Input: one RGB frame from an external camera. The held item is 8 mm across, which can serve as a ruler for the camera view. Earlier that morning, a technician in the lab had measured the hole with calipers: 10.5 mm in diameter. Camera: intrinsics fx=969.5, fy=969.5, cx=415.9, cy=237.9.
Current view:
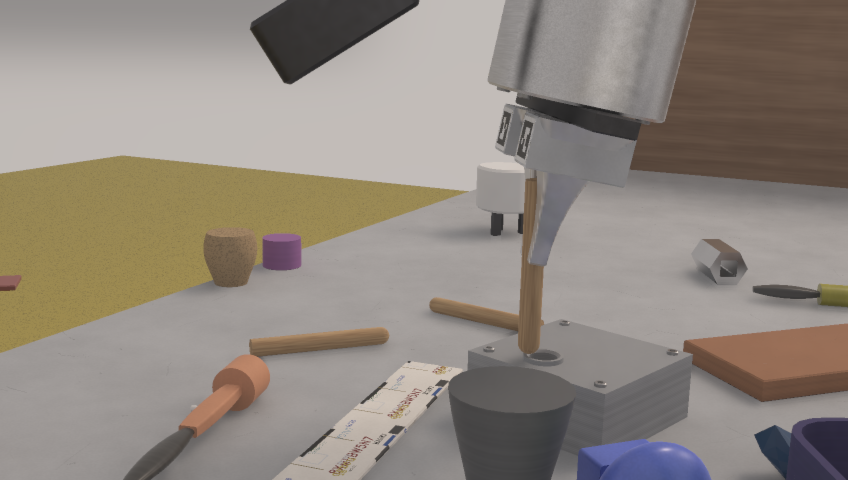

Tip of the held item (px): (528, 353)
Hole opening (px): (543, 354)
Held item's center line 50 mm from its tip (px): (534, 218)
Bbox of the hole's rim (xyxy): [529, 350, 557, 359]
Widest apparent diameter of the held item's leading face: 10 px
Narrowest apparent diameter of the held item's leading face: 3 px
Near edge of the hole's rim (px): (543, 359)
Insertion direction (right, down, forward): [-0.02, 0.98, 0.21]
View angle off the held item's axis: 71 degrees
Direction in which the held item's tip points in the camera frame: [-0.02, 0.98, 0.21]
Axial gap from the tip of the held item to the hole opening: 0.8 mm
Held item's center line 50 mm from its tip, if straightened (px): (534, 218)
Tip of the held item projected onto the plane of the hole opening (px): (528, 355)
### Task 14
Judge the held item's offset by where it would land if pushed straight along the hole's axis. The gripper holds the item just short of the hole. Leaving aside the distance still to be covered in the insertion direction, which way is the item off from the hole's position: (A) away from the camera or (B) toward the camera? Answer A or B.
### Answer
B
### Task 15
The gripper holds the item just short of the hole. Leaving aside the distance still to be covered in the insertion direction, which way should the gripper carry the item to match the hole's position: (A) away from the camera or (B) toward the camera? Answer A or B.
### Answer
A
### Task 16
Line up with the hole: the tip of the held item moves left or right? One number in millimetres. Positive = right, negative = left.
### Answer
5.5
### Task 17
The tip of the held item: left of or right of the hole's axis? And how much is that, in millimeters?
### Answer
Left, 5.5 mm
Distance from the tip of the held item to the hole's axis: 5.8 mm
